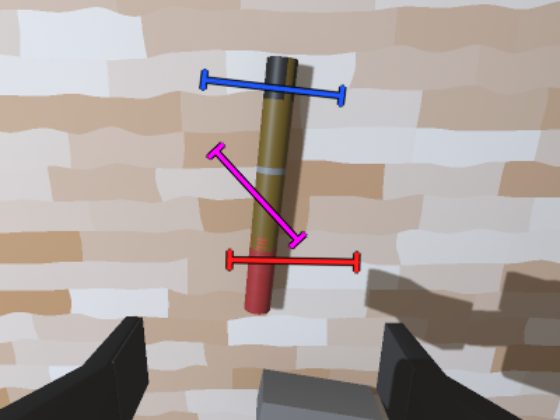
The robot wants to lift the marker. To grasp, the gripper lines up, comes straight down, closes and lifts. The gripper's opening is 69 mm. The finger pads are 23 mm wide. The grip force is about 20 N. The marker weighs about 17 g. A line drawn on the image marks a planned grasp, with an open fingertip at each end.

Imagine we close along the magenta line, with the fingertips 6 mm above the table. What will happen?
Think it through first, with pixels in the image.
Open fingertips: (215, 151) and (297, 240)
Way in: clear.
The fingers overlap it by 10 mm from their tips.
Width at the pads: 37 mm
Once gripped, the pads press on it head-on.
Weight: about 17 g
Center of mass: (268, 197), 6 mm horizontally from the middle of where it's gripped
The pads can hold that.
Answer: It's held firmly, and lifts cleanly.
